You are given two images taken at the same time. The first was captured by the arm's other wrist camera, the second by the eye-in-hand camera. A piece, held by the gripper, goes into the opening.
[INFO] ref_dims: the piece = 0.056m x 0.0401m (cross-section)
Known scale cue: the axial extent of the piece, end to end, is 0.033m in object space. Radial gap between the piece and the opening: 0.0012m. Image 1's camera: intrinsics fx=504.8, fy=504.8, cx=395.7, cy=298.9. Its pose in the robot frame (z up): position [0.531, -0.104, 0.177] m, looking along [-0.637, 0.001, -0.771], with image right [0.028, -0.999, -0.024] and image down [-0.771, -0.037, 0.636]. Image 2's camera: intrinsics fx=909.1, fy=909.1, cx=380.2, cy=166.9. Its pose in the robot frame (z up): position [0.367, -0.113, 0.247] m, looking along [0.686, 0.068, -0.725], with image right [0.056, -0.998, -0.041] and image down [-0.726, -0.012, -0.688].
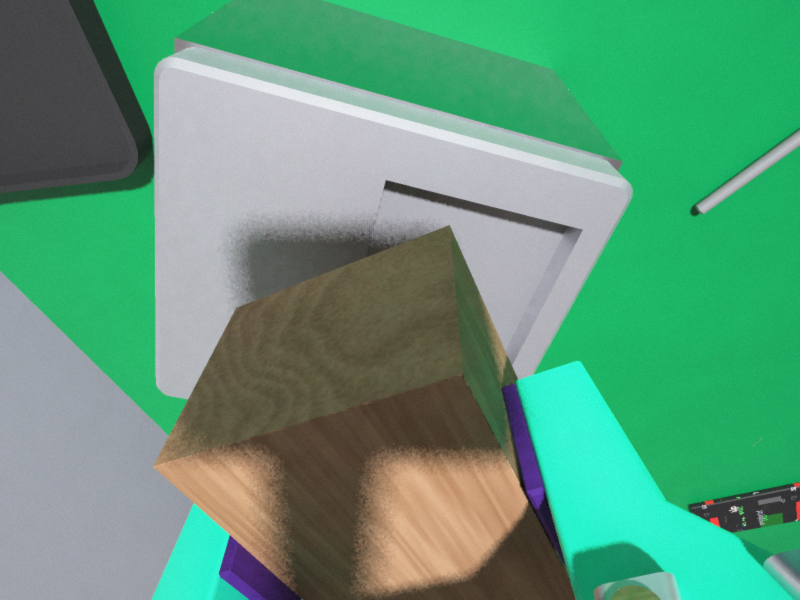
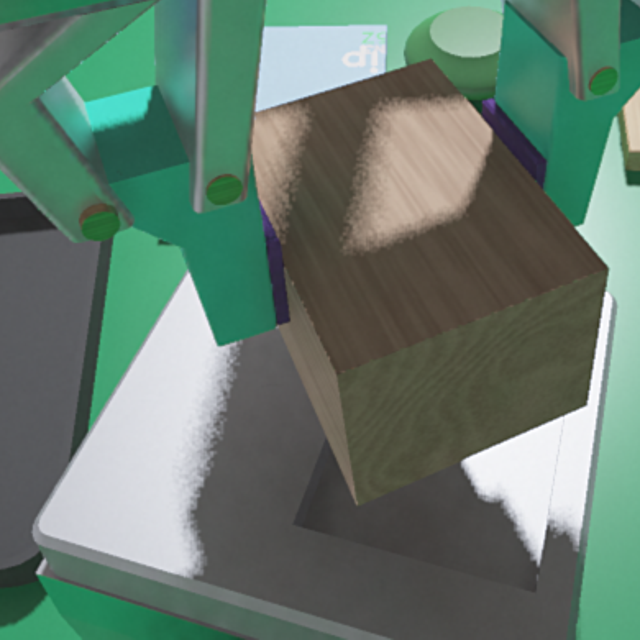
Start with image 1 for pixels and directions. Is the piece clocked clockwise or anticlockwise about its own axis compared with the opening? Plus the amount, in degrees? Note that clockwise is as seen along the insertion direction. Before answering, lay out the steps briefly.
Across its leading end, its midline runs from x=316, y=410 to x=506, y=352
Matched to the opening, that would run from x=303, y=359 to x=504, y=405
So it's rolled about 40° anticlockwise
Final answer: 40° anticlockwise
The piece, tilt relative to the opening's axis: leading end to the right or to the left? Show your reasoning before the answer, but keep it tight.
Leading end at x=405, y=383
30 mm back along its center line: x=399, y=530
If it were straight, that would be at x=409, y=529
The difference has a component of 9.9 px to the left
At about 6.94 px/mm, that's 9.9 / 6.94 = 1.4 mm
Its back end leans asin(1.4 / 30) = 3° that way, so its leading end points to the right
Final answer: right
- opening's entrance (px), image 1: x=443, y=317
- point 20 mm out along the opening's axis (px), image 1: x=450, y=376
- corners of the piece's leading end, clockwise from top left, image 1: x=236, y=307, x=449, y=224, x=548, y=446, x=376, y=488
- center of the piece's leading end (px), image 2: x=402, y=325
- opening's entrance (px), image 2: x=449, y=414
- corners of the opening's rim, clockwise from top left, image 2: x=385, y=281, x=580, y=322, x=535, y=593, x=292, y=524
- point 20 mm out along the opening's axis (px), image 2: x=453, y=349
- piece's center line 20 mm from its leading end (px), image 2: x=396, y=247
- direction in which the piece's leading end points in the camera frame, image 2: [0.06, 0.74, 0.67]
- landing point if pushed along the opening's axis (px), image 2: x=402, y=404
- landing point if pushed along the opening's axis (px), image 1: x=404, y=310
